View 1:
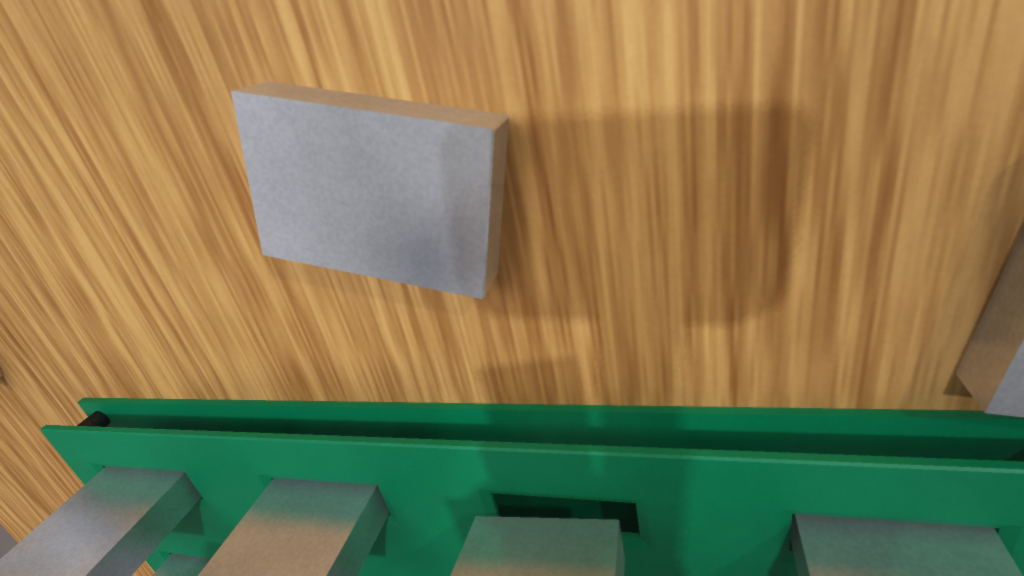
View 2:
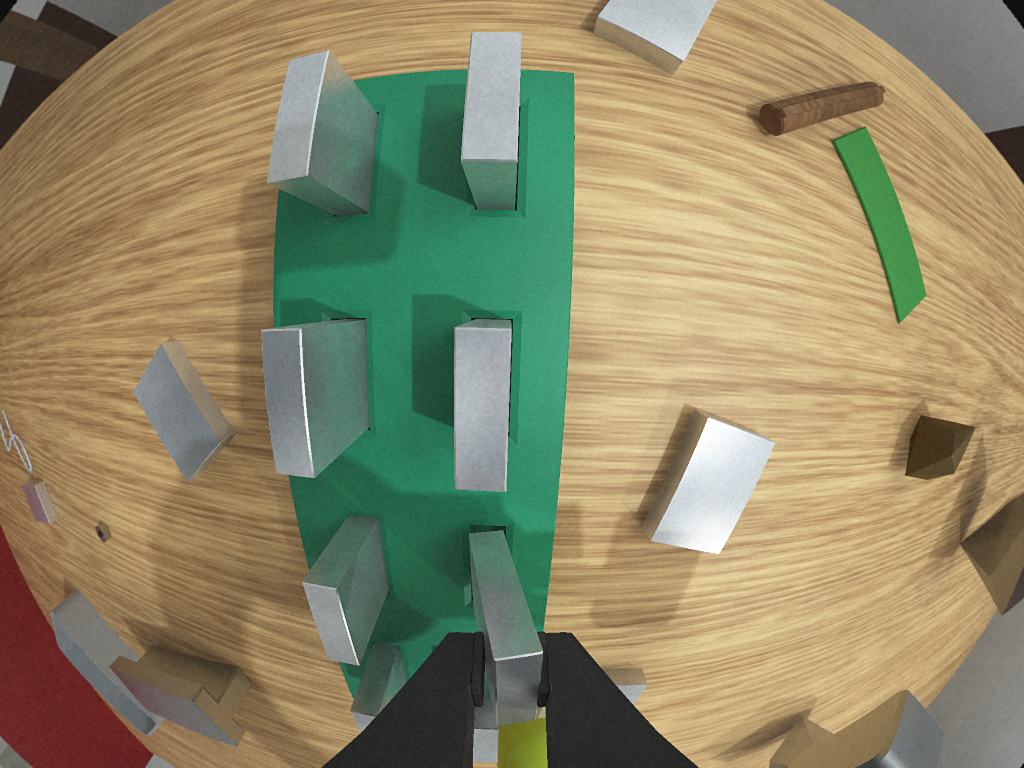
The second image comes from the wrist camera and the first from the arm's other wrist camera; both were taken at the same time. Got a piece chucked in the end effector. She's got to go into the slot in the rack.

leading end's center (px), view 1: (548, 535)
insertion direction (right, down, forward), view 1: [0.24, -0.49, 0.84]
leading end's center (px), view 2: (487, 571)
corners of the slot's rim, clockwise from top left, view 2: (469, 526), (506, 527), (503, 604), (471, 602)
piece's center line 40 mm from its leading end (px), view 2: (516, 690)
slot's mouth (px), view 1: (563, 519)
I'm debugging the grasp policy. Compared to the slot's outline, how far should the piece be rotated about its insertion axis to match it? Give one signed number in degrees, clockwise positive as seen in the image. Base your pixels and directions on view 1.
2°
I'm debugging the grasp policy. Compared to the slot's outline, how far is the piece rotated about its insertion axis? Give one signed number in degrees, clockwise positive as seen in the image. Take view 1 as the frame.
-2°
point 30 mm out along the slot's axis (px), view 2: (481, 645)
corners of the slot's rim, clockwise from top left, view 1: (489, 496), (635, 507), (640, 542), (499, 529)
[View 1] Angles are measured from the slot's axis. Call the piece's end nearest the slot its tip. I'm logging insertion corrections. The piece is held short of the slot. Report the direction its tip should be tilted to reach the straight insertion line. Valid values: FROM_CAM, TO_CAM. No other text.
TO_CAM
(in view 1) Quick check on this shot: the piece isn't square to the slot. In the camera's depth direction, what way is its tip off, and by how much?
Away from the camera, 11°
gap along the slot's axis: 4.0 mm
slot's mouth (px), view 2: (487, 568)
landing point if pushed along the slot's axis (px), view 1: (552, 517)
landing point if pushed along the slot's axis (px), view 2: (487, 562)
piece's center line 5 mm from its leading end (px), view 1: (543, 556)
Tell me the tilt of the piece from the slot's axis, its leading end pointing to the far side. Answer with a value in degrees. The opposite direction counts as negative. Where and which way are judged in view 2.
-1
